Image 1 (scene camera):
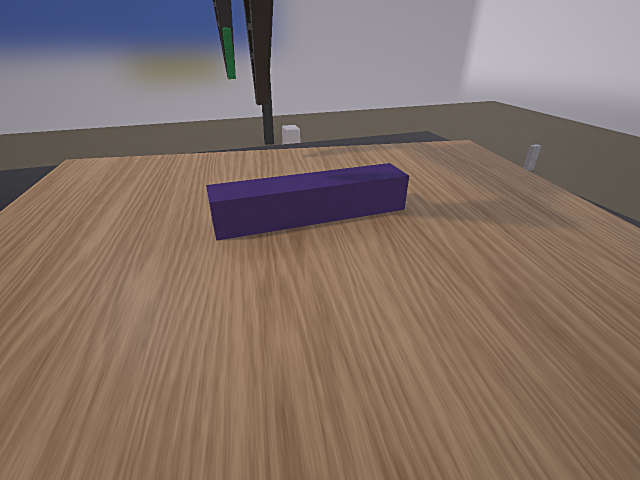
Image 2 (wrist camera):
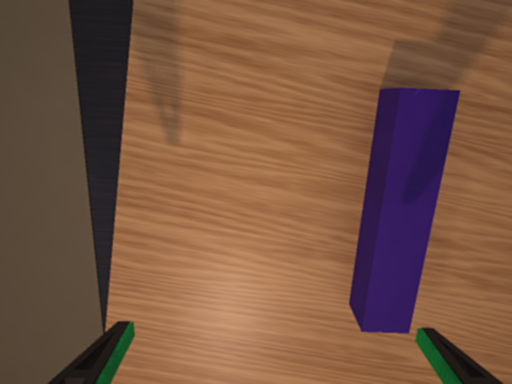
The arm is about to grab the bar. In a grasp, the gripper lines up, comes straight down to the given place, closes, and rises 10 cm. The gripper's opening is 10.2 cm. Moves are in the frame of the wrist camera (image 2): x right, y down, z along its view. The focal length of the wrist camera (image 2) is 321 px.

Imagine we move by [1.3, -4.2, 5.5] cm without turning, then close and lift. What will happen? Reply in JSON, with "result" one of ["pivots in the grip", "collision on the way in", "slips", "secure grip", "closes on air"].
{"result": "collision on the way in"}

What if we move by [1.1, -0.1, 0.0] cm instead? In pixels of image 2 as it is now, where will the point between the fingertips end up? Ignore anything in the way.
[307, 329]

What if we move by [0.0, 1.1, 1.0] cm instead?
[273, 346]

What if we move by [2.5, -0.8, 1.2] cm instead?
[335, 298]

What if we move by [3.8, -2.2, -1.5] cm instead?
[399, 282]
